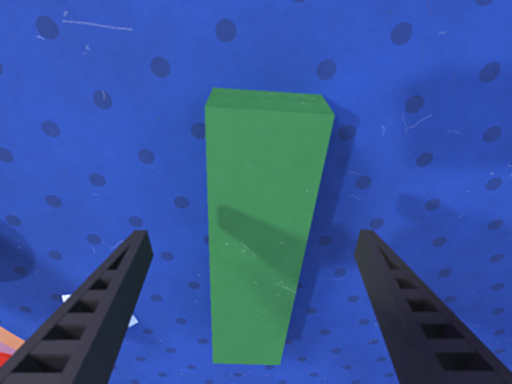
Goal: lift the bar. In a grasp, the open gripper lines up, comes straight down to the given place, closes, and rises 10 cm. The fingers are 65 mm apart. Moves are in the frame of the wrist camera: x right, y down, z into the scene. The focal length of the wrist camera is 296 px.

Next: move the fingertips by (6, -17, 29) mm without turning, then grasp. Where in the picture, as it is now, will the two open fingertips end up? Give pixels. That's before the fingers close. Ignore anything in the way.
(190, 190) and (348, 190)

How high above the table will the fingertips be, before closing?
20 mm

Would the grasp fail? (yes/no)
no

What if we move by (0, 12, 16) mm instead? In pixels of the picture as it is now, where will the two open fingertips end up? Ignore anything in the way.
(166, 268) and (342, 268)

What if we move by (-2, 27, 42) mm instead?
(178, 286) and (320, 286)

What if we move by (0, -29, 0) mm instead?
(150, 152) and (356, 152)

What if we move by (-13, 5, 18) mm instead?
(134, 248) and (307, 248)
